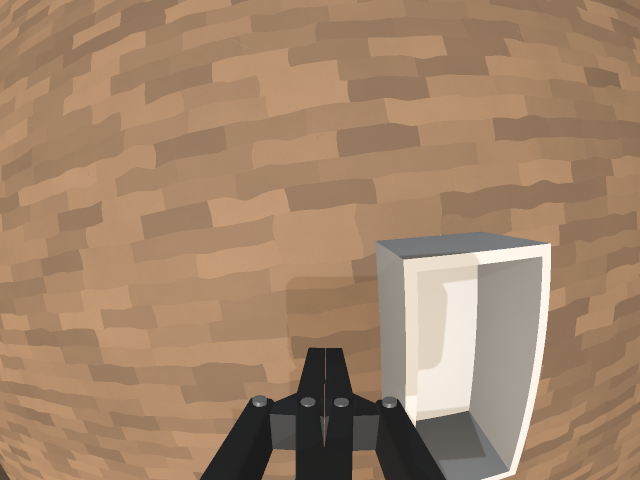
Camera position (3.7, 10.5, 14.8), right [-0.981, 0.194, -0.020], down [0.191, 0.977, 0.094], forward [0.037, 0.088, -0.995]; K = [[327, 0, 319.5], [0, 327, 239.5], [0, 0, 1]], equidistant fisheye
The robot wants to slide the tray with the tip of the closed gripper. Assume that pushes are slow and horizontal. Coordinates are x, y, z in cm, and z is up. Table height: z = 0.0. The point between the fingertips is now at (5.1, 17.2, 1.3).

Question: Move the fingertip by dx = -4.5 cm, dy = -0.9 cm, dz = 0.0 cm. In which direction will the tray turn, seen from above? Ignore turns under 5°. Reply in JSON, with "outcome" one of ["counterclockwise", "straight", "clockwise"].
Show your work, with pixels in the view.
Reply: The push goes from (325, 362) to (420, 324).
In the view, it goes mostly right.
The center of mass is at (448, 358). Projected to the push's height, it's at (440, 349).
The push's line passes above the center of mass.
Pushing right, above the center of mass, turns it clockwise.
Answer: {"outcome": "clockwise"}
